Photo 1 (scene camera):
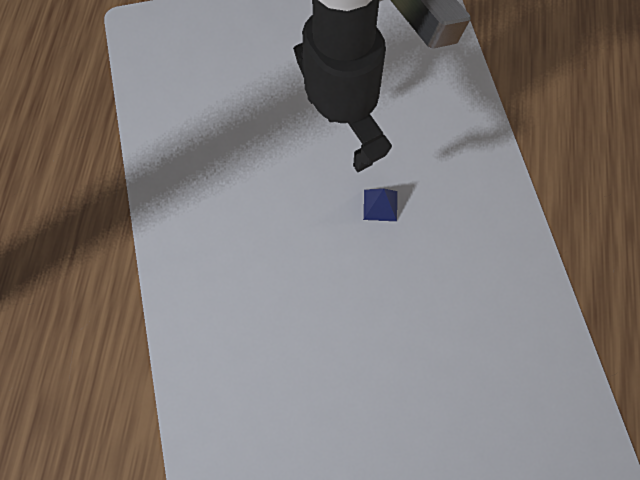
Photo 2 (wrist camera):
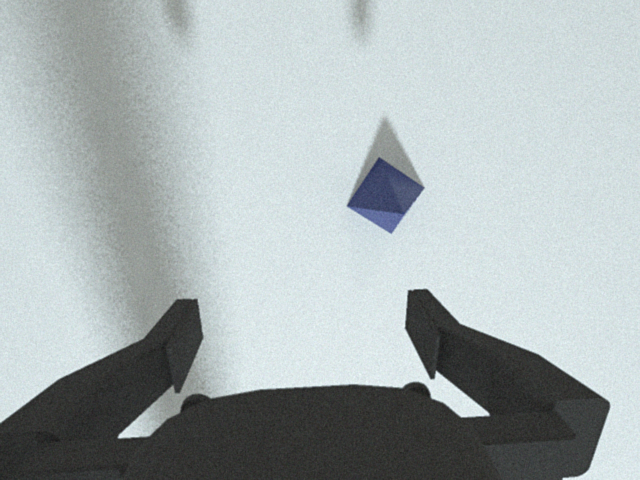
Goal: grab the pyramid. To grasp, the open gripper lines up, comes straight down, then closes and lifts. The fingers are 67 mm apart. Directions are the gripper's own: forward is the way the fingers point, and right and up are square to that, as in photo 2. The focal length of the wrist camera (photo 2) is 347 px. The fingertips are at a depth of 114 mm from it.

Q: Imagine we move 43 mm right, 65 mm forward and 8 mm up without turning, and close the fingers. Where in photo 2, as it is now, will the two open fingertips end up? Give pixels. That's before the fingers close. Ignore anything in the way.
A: (320, 228) and (452, 224)

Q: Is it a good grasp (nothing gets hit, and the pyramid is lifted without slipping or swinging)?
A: No
